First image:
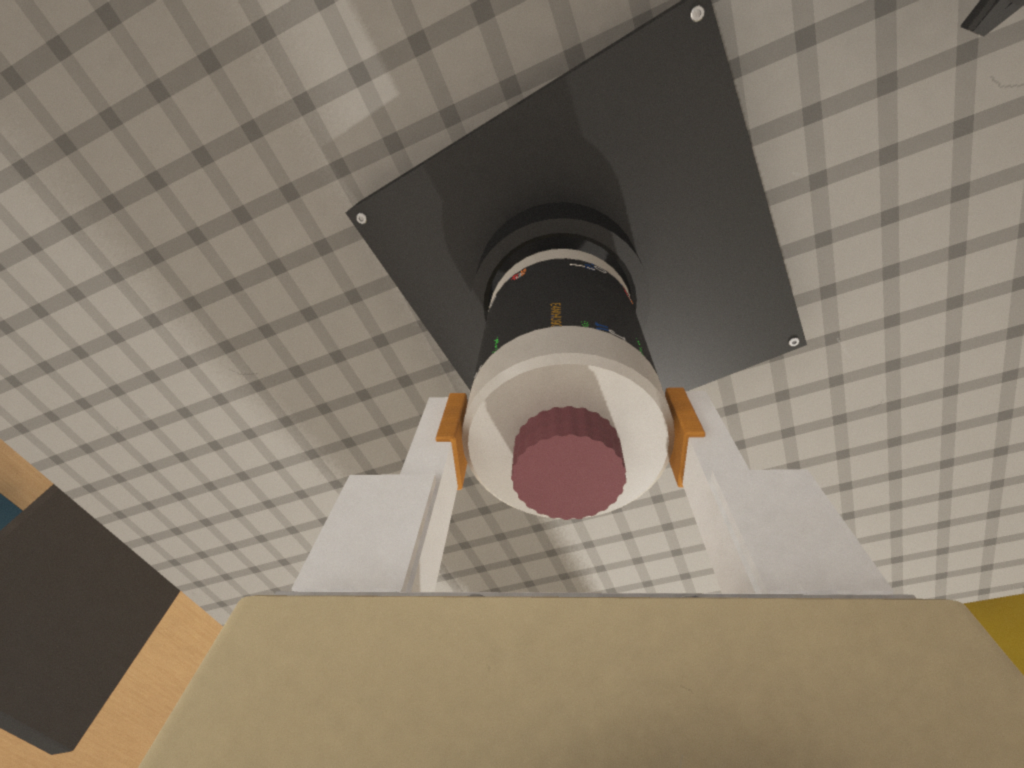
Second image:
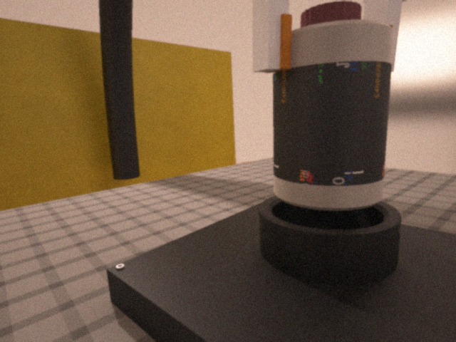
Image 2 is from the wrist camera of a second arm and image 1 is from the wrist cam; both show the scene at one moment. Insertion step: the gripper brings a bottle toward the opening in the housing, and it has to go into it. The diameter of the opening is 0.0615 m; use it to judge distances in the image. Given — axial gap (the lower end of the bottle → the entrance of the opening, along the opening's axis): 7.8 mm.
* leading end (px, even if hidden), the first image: (559, 316)
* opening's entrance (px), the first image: (559, 309)
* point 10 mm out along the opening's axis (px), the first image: (559, 319)
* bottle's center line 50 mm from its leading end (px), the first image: (563, 380)
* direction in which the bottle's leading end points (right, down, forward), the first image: [0.06, -0.54, 0.84]
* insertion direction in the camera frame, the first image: [0.05, -0.54, 0.84]
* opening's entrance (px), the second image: (324, 207)
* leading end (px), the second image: (324, 194)
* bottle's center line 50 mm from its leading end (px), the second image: (327, 106)
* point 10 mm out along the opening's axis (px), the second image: (324, 191)
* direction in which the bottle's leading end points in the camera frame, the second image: [0.04, 0.98, 0.19]
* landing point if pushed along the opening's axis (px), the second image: (324, 207)
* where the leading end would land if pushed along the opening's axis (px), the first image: (559, 308)

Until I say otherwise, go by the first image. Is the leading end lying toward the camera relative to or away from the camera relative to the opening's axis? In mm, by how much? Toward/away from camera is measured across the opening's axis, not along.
0.0 mm

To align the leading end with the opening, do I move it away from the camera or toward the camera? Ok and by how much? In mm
0.0 mm
